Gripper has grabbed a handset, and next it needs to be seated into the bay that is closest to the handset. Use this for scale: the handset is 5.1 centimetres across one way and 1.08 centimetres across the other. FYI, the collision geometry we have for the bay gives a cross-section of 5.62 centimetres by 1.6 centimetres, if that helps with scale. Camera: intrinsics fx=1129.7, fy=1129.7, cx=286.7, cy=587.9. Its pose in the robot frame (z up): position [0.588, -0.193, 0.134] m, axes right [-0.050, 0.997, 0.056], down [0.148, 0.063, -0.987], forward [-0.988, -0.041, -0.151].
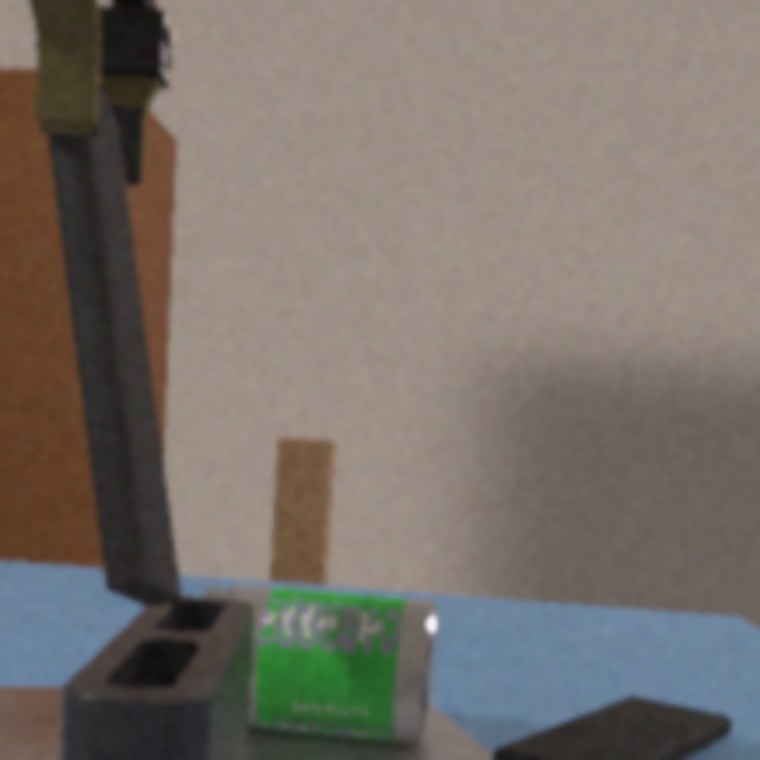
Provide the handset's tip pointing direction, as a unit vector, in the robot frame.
[0.24, 0.21, -0.95]
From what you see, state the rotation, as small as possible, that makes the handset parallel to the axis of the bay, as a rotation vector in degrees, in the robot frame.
[-12, 14, 0]
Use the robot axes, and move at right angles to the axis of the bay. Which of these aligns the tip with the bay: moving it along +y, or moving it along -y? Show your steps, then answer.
Move right ≈ 2.7 mm, along [-0.16, 0.99, 0.00]
Move farther from the camera ≈ -2.5 mm, along [-0.99, -0.16, 0.00]
y: 2.7 × 0.99 + -2.5 × -0.16 = 3.1 mm
Answer: +y
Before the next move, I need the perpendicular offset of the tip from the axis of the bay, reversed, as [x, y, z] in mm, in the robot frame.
[2.0, 3.1, 0.0]
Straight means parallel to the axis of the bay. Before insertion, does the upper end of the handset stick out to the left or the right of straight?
left
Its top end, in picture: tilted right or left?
left
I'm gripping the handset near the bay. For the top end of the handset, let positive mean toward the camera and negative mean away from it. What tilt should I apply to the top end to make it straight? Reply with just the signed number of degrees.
16
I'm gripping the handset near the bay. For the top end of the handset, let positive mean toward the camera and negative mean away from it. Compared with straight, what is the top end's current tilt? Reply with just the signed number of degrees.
-16
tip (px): (147, 597)
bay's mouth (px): (156, 660)
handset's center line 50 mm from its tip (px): (121, 397)
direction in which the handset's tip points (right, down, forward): [0.14, 0.98, -0.10]
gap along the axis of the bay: 15.2 mm
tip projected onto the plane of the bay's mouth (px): (145, 658)
